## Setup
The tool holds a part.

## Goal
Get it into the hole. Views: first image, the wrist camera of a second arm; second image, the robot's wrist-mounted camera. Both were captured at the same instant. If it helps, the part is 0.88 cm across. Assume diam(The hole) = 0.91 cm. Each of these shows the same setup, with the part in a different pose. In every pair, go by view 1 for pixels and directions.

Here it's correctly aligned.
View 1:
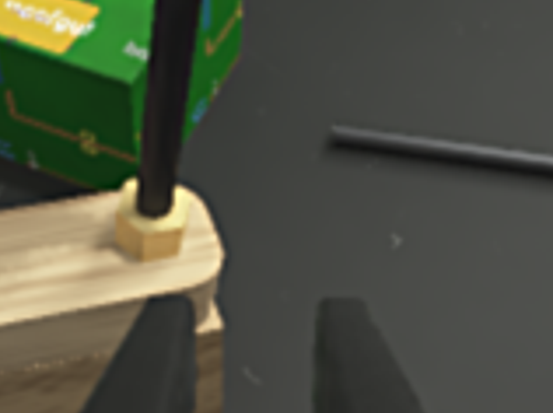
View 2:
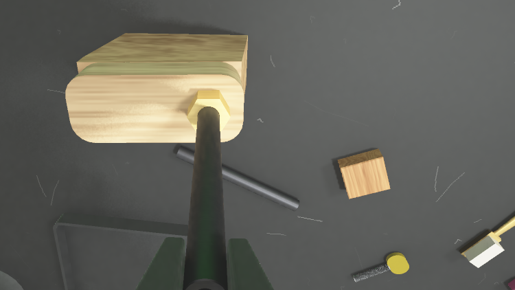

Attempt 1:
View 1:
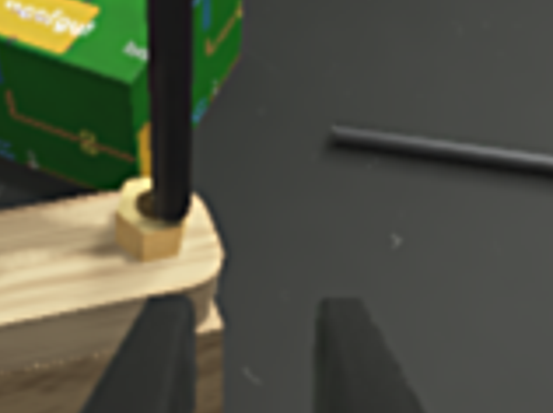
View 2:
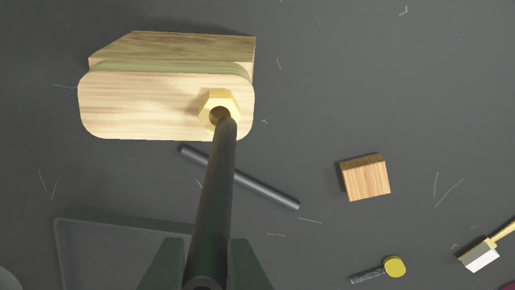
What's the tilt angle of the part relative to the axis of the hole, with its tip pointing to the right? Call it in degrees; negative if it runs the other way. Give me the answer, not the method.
5
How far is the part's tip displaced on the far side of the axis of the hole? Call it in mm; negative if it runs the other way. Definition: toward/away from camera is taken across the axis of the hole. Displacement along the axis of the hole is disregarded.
-2
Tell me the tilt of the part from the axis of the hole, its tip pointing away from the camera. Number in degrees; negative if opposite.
-1
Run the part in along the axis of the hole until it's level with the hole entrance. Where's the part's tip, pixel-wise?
(170, 213)

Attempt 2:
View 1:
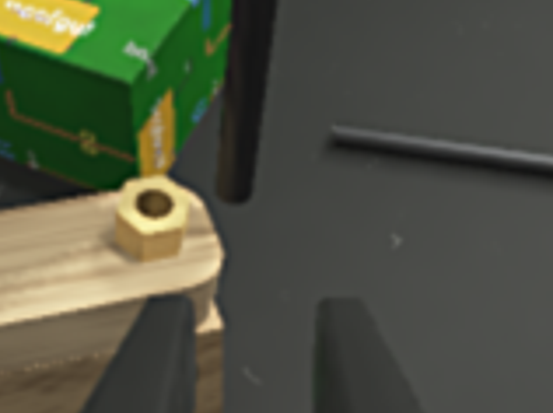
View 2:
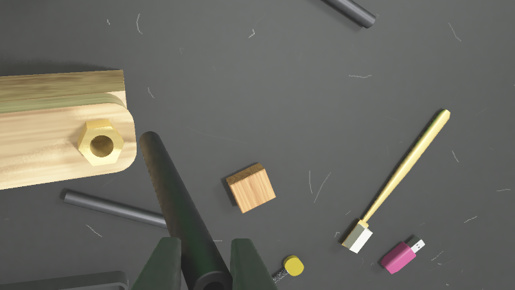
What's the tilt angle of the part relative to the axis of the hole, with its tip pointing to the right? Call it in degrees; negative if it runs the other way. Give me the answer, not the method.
4
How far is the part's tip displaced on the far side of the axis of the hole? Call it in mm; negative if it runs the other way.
7
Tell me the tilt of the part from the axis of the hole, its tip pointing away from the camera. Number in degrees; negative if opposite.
2
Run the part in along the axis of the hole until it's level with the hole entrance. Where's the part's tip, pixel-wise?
(233, 191)
